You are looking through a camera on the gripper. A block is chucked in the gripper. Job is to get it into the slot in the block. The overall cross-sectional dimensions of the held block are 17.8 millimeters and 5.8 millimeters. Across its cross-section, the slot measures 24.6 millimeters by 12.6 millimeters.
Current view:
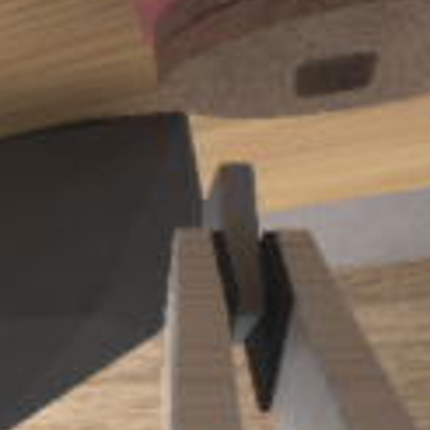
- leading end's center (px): (226, 183)
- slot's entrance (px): (334, 76)
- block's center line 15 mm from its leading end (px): (232, 268)
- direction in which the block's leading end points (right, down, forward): [-0.01, -0.95, 0.33]
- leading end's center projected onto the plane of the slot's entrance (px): (216, 91)
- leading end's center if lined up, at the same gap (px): (345, 169)
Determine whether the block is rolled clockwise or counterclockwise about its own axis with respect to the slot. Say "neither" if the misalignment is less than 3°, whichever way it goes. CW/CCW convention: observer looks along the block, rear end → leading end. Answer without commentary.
clockwise
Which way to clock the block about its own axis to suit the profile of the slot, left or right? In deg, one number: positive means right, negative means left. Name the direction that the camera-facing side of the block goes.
-14
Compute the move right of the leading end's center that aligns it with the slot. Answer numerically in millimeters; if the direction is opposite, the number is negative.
19.2
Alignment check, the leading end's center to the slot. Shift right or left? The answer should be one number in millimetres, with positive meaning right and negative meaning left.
19.2
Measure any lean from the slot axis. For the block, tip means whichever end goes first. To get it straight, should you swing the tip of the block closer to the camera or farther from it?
closer
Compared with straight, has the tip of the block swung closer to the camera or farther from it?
farther
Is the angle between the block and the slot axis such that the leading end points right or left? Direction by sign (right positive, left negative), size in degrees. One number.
1
